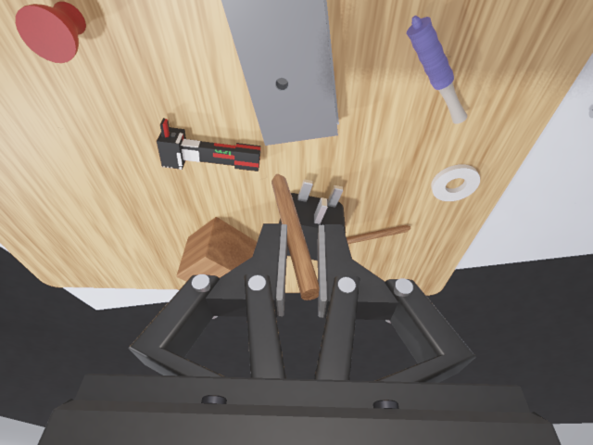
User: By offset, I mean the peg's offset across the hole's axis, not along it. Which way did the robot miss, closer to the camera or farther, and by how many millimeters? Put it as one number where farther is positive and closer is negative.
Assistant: +6 mm
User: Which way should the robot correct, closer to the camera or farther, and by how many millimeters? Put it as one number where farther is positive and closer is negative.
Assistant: -6 mm
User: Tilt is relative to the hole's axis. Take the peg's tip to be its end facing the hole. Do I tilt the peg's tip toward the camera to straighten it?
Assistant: Yes.
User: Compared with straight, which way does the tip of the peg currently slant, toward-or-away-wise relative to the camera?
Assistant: Away from the camera
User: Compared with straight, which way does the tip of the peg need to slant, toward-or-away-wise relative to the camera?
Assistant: Toward the camera
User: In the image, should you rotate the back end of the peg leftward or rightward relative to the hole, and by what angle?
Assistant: Leftward, 14°
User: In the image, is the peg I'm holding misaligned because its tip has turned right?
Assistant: No
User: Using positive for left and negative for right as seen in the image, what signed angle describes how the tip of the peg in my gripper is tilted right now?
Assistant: 14°
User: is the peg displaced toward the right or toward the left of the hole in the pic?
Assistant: toward the right
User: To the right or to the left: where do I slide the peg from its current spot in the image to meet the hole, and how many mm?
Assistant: To the left, 2 mm
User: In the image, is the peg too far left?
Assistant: No
